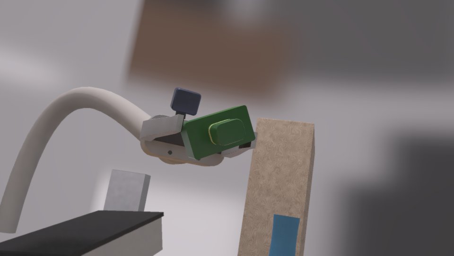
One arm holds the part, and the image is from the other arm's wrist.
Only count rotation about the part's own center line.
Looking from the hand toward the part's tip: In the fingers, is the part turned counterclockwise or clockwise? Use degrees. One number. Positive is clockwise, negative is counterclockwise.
29

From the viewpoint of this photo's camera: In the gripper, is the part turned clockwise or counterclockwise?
counterclockwise

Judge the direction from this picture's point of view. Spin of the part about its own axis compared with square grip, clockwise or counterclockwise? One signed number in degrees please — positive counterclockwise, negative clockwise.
29
